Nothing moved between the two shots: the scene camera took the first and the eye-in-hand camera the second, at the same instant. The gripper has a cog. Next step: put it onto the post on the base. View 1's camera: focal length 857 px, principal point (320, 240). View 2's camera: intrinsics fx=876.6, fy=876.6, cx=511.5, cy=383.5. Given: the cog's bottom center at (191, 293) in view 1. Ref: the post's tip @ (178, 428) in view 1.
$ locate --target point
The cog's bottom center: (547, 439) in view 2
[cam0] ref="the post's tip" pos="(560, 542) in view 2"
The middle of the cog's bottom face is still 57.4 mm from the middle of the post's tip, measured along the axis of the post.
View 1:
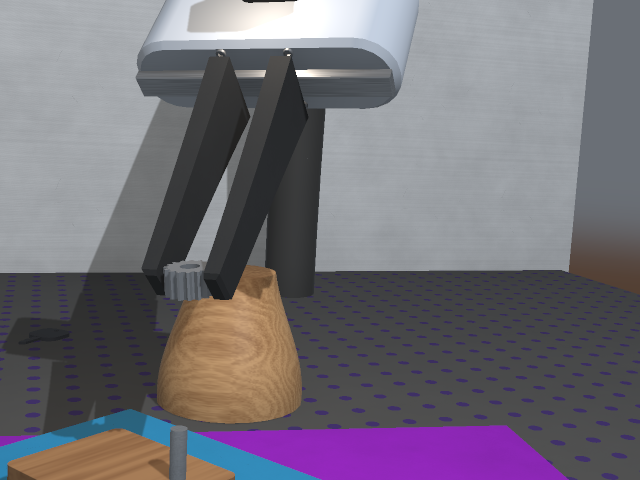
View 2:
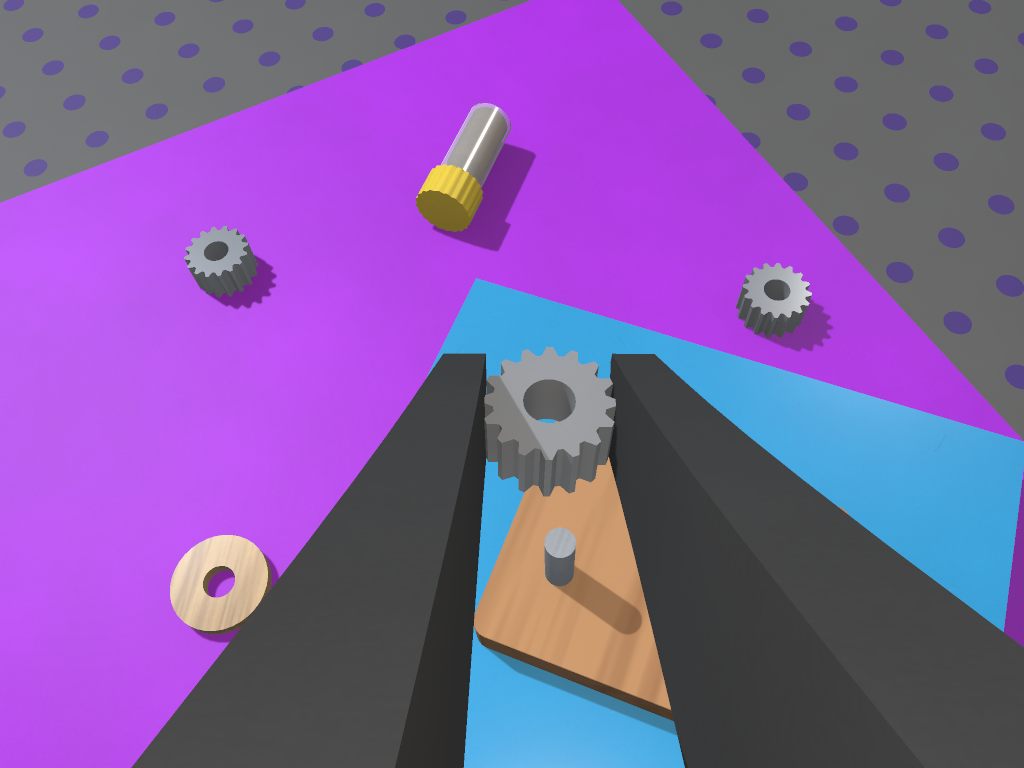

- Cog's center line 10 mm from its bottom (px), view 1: (190, 270)
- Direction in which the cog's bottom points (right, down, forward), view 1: [0.01, 0.98, 0.22]
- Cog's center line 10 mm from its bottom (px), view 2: (549, 406)
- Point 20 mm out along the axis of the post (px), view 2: (561, 510)
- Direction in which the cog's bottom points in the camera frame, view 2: [0.00, 0.57, 0.82]
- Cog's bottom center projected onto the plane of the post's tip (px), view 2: (548, 551)
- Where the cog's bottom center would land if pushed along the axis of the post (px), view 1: (187, 428)
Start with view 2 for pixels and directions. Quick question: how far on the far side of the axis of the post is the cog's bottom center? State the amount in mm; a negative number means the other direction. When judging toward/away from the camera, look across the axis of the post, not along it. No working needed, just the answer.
-2.0
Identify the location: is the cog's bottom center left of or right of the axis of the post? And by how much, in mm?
Left, 2.7 mm
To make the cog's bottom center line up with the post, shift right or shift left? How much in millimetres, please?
Right, 2.7 mm
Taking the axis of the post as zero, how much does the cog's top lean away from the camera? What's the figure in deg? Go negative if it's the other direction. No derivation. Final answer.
6
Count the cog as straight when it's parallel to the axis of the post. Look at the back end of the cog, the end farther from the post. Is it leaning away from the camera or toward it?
Away
